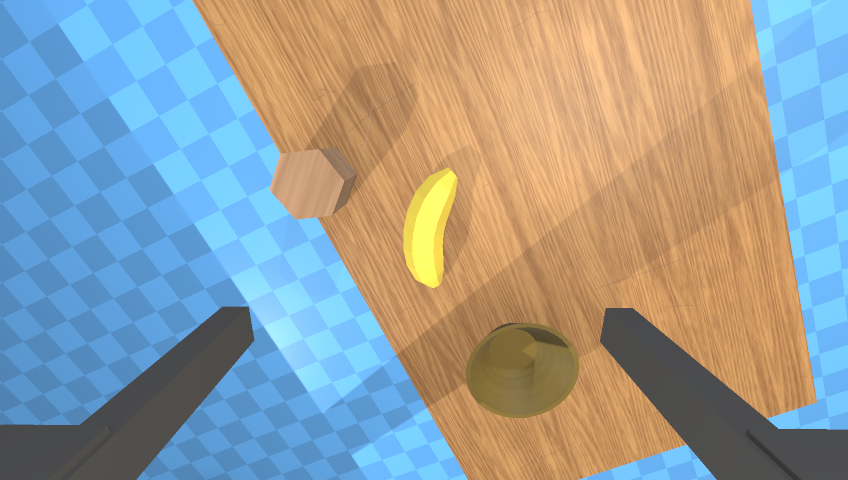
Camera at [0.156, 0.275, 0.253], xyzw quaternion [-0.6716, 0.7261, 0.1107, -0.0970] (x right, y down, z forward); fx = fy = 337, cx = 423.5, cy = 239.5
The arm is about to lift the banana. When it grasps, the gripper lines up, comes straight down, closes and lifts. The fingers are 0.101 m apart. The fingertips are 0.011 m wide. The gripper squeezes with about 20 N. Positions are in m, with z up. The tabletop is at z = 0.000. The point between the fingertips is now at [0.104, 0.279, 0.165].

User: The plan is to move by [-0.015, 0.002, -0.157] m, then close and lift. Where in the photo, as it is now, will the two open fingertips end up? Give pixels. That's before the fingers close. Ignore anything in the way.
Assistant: [358, 230] and [493, 230]

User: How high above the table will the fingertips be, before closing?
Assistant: 0.009 m

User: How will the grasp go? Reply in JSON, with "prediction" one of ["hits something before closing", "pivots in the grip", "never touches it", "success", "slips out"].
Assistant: {"prediction": "success"}
